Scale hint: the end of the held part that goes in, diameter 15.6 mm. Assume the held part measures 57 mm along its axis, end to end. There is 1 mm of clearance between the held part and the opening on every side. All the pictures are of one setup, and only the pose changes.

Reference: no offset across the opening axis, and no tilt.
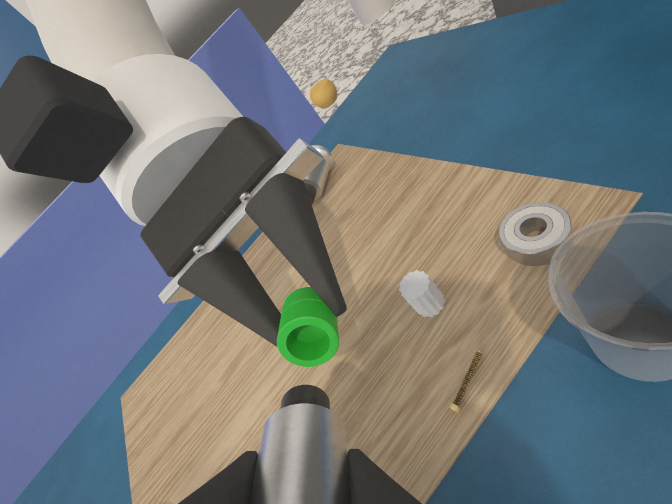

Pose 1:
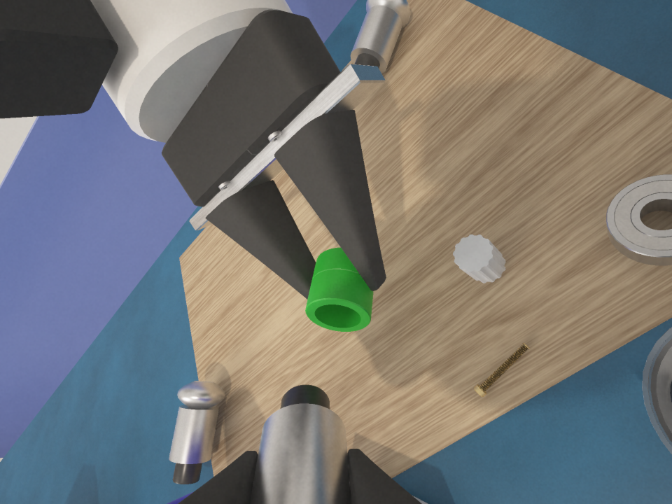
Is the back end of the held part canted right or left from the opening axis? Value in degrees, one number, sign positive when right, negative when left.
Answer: 7
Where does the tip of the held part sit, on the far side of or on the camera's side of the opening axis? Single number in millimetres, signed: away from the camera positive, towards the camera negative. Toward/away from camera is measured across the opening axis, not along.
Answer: 1.5
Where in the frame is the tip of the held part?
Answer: (305, 401)
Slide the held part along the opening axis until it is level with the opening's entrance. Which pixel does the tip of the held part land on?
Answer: (322, 315)

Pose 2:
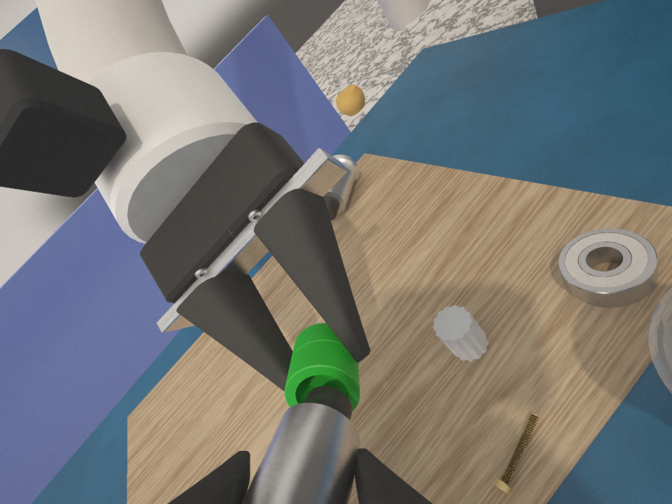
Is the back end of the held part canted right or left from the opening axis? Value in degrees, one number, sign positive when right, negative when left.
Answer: -12
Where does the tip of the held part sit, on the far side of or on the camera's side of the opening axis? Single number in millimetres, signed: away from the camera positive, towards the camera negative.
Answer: 0.7
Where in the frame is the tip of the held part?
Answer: (329, 404)
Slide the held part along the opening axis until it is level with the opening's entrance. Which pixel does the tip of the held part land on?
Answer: (329, 397)

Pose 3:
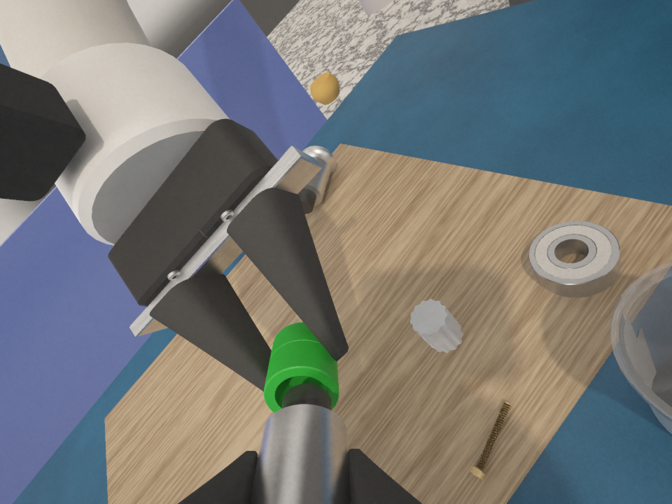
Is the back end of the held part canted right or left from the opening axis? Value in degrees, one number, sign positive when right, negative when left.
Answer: -1
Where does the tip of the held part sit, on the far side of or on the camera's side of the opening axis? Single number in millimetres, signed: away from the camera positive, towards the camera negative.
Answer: -1.1
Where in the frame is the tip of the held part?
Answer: (307, 400)
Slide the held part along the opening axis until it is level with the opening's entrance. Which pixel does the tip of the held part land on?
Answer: (307, 393)

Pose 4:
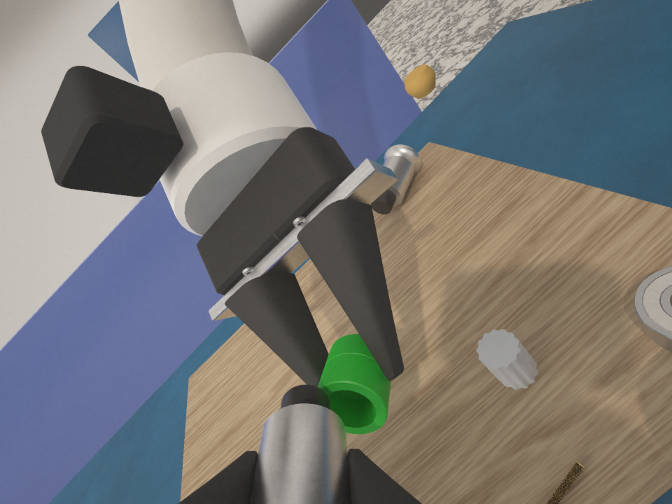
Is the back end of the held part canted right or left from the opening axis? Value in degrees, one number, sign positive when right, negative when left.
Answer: 14
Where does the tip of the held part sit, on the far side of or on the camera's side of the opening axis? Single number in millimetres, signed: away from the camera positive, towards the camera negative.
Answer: -2.2
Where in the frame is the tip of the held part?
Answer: (305, 401)
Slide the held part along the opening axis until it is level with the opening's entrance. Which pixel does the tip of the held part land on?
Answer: (309, 391)

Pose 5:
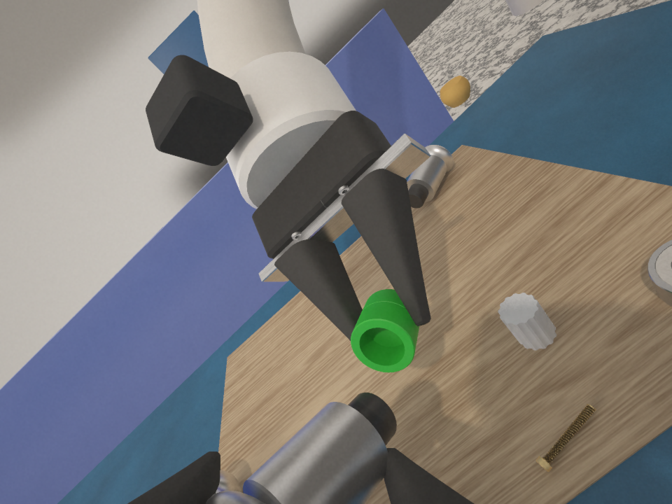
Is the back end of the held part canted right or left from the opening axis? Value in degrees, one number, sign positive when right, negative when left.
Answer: -21
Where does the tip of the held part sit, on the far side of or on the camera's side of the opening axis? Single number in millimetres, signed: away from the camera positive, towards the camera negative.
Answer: 2.3
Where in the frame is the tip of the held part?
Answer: (376, 413)
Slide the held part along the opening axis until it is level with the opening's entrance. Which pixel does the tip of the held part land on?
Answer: (391, 355)

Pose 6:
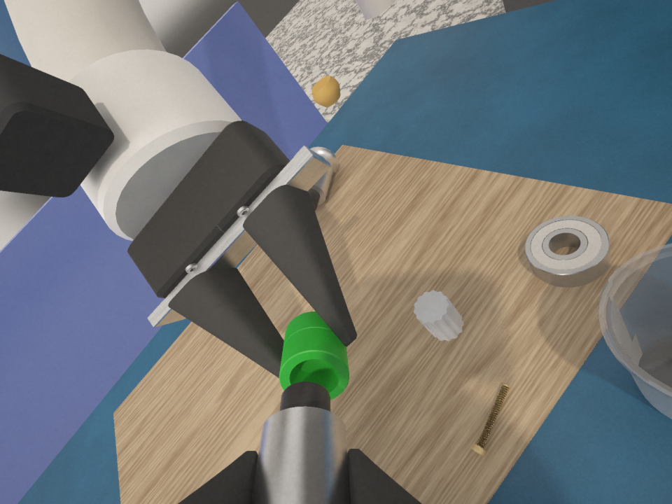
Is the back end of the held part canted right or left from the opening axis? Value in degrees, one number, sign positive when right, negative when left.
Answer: 0
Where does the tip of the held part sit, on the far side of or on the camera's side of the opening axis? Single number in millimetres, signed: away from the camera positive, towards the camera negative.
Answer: -3.7
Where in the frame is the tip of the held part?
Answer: (305, 396)
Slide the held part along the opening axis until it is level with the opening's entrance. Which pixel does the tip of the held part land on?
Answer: (307, 370)

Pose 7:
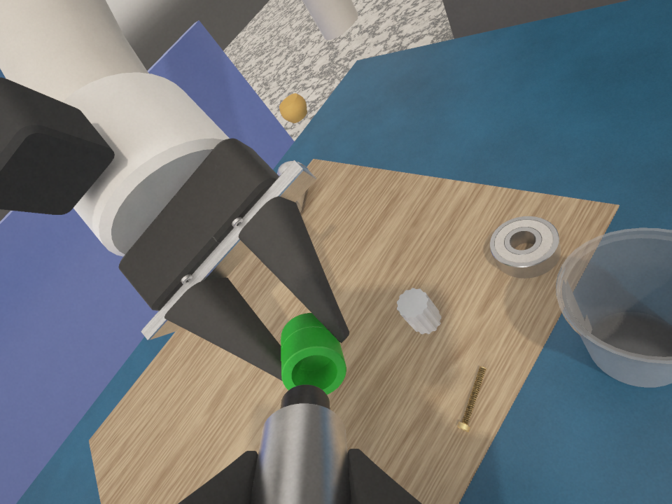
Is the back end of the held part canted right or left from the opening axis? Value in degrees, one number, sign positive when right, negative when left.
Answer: -7
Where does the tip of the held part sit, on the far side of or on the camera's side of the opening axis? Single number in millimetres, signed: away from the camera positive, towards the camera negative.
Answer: -6.3
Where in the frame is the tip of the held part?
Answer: (305, 401)
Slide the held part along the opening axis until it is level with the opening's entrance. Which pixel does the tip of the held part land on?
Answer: (301, 362)
